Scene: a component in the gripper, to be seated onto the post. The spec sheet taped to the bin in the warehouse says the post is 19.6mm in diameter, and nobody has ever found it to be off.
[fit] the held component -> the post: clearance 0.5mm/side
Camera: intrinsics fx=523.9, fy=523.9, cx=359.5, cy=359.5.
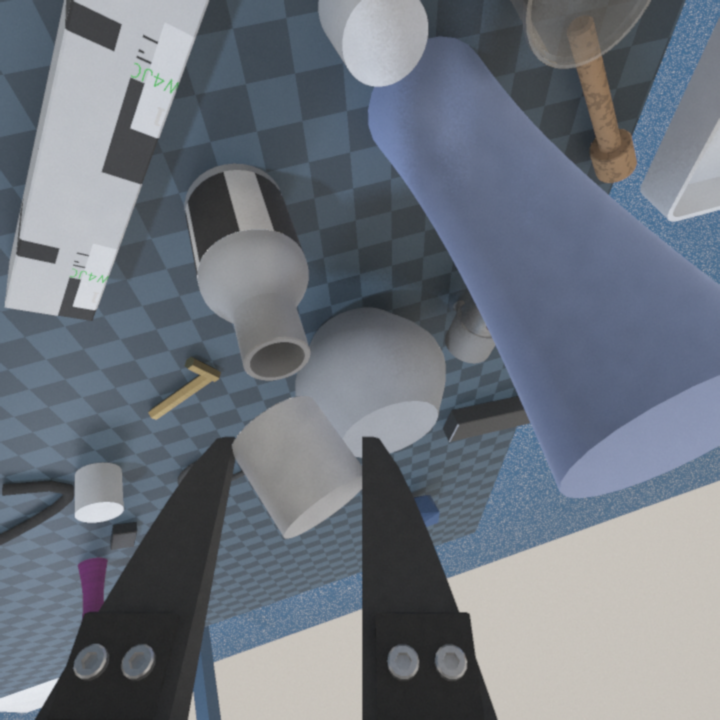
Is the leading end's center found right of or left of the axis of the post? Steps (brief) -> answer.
Leading end at [274, 426], post at [277, 360]
Gap along the axis ≈ 24.3 mm
Pushed straight on, it lands at [255, 352]
Its miss has a component of 19.5 px left
Scale that way ≈ 3.58 px/mm
Offset = 19.5 / 3.58 = 5.4 mm
Final answer: left
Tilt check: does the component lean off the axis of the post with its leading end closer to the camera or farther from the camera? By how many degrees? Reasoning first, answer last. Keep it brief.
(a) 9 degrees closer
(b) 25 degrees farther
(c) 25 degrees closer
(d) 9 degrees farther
If it were straight, the component would be seen about 60° from end-on
It's seen about 69° from end-on
Its back end leans 69 - 60 = 9° farther from the camera, so its leading end points closer to the camera
Final answer: a
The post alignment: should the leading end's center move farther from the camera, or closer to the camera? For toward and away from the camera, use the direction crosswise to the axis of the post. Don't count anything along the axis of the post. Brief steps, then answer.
Leading end at [274, 426], post at [277, 360]
Gap along the axis ≈ 24.3 mm
Pushed straight on, it lands at [255, 352]
Its miss has a component of 12.9 px closer to the camera
Scale that way ≈ 2.17 px/mm
Offset = 12.9 / 2.17 = 5.9 mm
Final answer: farther
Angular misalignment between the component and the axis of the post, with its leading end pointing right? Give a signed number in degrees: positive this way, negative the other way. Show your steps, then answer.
Leading end at [274, 426]
20 mm back along its center line: [317, 491]
If it were straight, that would be at [292, 499]
The difference has a component of 26.6 px right
At about 4.34 px/mm, that's 26.6 / 4.34 = 6.1 mm
Its back end leans asin(6.1 / 20) = 18° that way, so its leading end points left
Final answer: -18
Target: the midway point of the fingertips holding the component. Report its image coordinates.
[299, 441]
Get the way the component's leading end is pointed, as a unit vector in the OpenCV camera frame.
[-0.58, -0.73, 0.36]
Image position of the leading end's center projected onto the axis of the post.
[297, 431]
